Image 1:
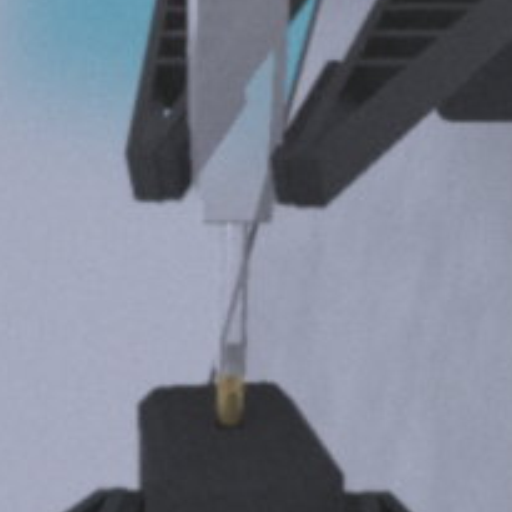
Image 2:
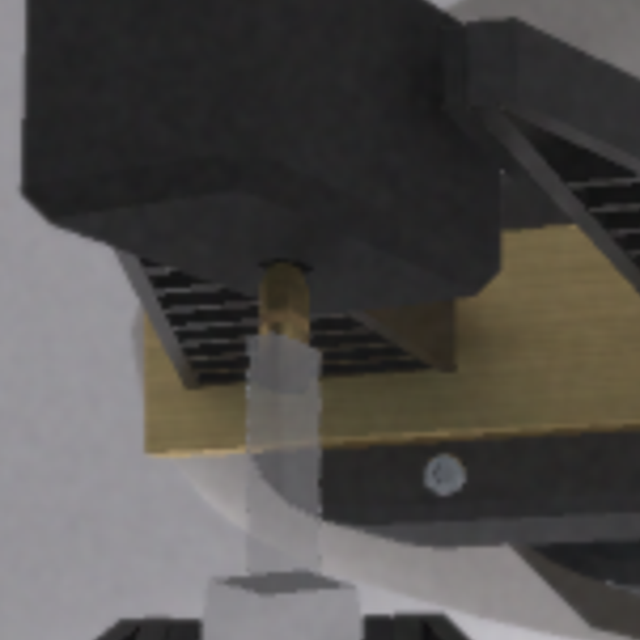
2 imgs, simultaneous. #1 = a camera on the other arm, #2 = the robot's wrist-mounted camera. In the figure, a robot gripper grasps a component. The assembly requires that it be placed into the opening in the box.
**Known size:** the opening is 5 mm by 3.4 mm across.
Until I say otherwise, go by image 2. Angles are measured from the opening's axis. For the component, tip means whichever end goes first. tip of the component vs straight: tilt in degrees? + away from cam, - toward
+5°
